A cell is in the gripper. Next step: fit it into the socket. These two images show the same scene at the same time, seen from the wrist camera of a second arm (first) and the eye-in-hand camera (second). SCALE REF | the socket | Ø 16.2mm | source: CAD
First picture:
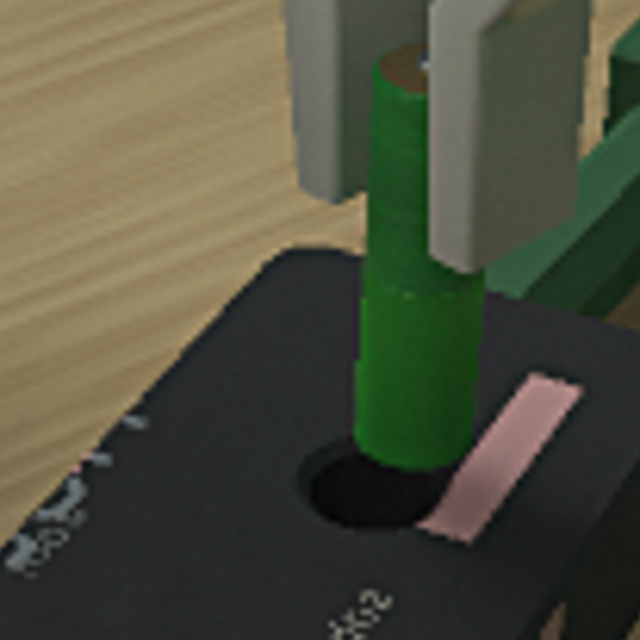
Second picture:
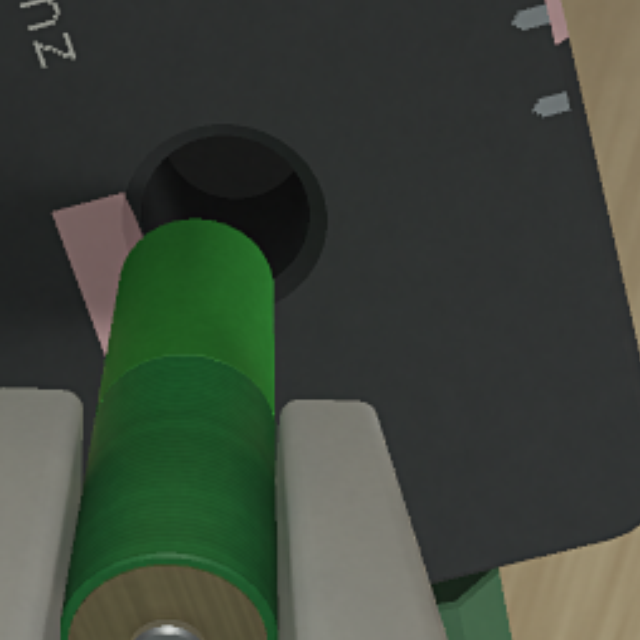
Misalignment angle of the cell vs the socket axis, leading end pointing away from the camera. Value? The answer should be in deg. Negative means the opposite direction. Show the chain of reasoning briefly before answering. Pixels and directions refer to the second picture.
If it were straight, the cell would be seen about 25° from end-on
It's seen about 28° from end-on
Its back end leans 28 - 25 = 3° further from the camera, so its leading end points nearer to the camera
Final answer: -3

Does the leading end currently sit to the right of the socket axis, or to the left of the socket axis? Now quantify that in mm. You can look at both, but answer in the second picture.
left, 1.9 mm

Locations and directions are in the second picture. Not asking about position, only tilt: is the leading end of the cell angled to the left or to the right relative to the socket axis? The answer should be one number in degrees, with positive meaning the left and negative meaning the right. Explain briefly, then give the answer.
Leading end at (196, 287)
30 mm back along its center line: (182, 470)
If it were straight, that would be at (173, 453)
The difference has a component of 10.4 px to the right
At about 13.25 px/mm, that's 10.4 / 13.25 = 0.8 mm
Its back end leans asin(0.8 / 30) = 2° that way, so its leading end points to the left
Final answer: +2

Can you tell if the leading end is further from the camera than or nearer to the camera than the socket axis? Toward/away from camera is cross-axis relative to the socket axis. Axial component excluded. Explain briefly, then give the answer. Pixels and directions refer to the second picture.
The second picture: leading end at (196, 287), socket at (224, 221)
The first picture: leading end at (413, 438), socket at (374, 481)
Let g be the gap along the axis, d the offset away from the second picture's camera, and s the offset to the right in the second picture
s ≈ -1.9 mm
In the second picture it looks 6.3 mm out along the axis: 0.38 g + 0.92 d + 0.02 s = 6.3
In the first picture it looks 5.5 mm out along the axis: 0.79 g + 0.41 d + 0.46 s = 5.5
Solving: g = 5.7 mm, d = 4.5 mm
Final answer: further
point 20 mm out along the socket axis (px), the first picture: (378, 349)
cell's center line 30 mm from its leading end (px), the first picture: (427, 224)
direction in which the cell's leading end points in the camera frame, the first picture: [0.01, 0.79, 0.61]
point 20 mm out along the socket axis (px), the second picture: (214, 312)
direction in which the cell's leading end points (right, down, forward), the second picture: [-0.04, -0.44, 0.90]
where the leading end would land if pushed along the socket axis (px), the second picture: (200, 262)
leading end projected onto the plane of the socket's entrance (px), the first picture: (411, 474)
